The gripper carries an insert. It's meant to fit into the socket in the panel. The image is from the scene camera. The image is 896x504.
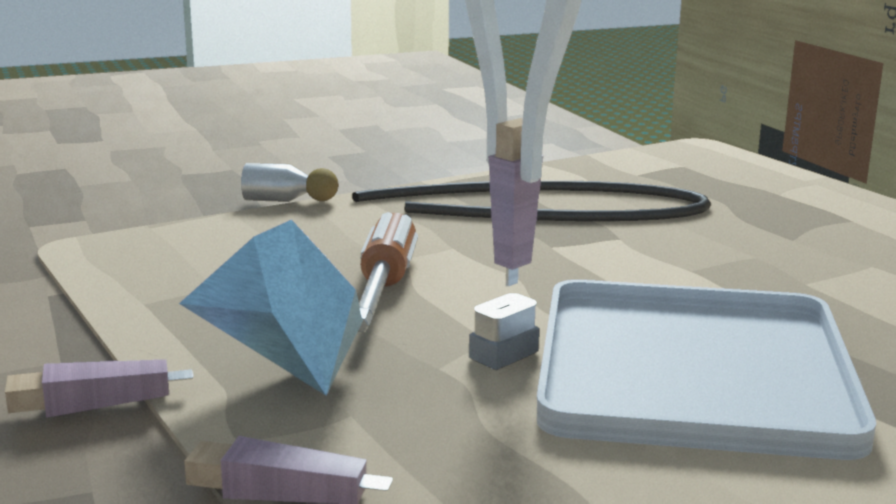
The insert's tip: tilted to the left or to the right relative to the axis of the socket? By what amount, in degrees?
Right, 0.2°

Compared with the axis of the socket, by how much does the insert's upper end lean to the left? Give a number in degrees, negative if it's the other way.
0.2

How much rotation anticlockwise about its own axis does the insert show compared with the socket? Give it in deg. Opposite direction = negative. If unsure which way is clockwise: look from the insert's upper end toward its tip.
0.0

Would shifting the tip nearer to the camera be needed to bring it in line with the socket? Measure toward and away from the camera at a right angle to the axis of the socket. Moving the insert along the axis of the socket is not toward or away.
Yes

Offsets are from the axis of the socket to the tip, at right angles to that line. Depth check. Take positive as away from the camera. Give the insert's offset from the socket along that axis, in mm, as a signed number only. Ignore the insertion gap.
+2

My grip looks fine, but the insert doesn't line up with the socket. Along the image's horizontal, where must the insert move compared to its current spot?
To the left of it.

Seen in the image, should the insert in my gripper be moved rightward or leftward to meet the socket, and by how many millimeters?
Leftward, 3 mm
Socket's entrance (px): (503, 307)
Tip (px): (512, 284)
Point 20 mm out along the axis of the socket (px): (505, 259)
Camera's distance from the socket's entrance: 46.6 cm
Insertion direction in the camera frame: [-0.01, 0.94, 0.35]
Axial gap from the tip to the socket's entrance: 9 mm
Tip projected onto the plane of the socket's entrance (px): (511, 305)
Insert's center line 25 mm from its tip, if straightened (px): (514, 224)
